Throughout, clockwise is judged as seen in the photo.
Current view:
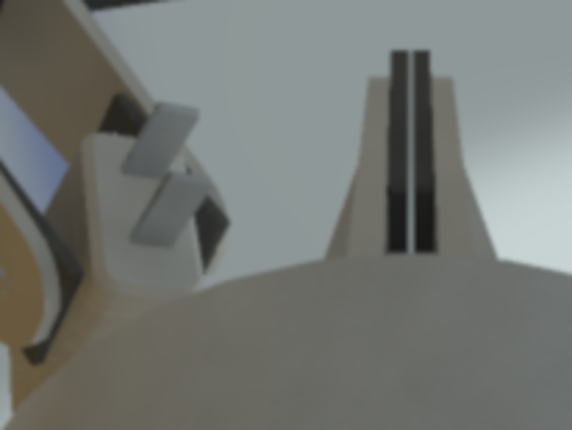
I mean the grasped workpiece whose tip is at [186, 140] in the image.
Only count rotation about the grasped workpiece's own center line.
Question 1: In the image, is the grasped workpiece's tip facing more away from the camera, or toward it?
Toward
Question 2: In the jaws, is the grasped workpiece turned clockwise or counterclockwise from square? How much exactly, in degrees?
Clockwise, 27°
